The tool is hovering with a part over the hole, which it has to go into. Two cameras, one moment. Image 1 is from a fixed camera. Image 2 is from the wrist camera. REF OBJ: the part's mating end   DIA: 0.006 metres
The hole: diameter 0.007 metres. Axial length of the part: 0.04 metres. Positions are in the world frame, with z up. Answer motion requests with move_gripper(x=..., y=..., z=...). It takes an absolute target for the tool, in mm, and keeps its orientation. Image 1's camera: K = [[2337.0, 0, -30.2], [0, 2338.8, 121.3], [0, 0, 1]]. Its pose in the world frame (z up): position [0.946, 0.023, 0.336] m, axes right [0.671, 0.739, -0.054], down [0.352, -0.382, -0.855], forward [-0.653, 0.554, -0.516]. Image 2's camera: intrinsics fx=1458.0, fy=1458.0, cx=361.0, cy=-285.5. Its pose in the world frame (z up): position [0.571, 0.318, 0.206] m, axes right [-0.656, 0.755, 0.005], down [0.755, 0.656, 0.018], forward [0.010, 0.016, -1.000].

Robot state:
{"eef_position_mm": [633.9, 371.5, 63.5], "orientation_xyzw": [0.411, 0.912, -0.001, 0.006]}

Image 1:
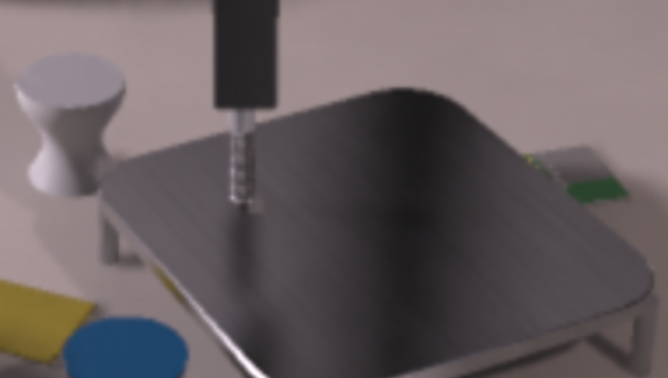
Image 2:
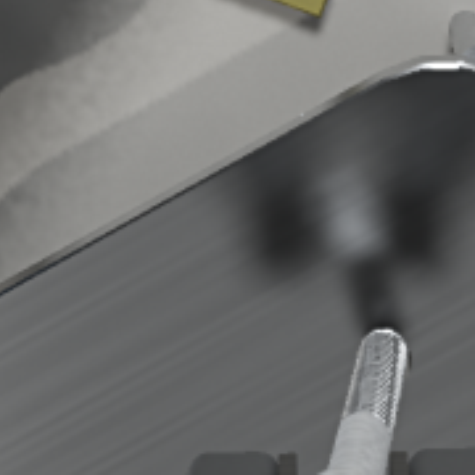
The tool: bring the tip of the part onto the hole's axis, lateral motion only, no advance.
move_gripper(x=635.8, y=373.2, z=63.5)
